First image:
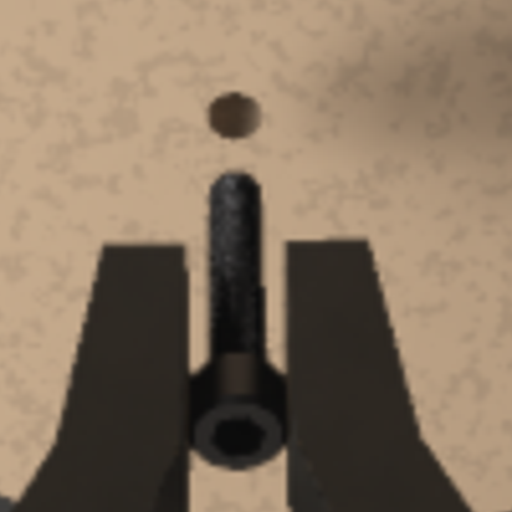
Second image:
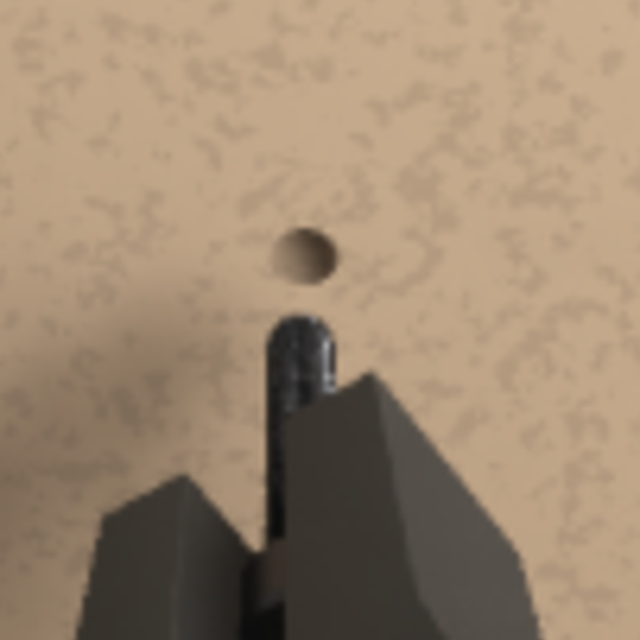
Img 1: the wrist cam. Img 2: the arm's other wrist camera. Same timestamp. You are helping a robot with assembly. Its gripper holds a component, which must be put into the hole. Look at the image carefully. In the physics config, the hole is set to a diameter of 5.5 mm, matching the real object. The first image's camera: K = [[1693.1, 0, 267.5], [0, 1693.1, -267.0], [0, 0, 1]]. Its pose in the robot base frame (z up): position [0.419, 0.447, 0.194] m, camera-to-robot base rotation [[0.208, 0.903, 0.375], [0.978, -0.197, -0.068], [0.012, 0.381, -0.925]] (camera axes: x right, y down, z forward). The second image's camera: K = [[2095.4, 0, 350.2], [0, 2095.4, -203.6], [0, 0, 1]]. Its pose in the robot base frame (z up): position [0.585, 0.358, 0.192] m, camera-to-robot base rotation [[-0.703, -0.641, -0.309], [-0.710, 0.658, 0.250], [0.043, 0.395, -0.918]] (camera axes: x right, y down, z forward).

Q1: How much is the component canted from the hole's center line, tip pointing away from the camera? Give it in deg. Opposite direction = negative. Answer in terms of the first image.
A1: -0.7
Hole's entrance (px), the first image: (234, 116)

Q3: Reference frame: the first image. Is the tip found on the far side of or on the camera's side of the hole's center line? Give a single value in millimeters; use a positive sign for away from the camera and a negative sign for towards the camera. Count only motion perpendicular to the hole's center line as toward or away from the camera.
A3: 1
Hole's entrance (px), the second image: (303, 257)
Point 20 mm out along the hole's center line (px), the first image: (233, 252)
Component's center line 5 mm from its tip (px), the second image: (301, 383)
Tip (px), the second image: (300, 338)
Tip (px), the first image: (235, 191)
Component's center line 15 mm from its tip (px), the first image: (236, 306)
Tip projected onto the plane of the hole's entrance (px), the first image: (235, 122)
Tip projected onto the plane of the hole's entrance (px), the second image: (297, 252)
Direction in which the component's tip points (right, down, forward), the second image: [-0.03, -0.39, 0.92]
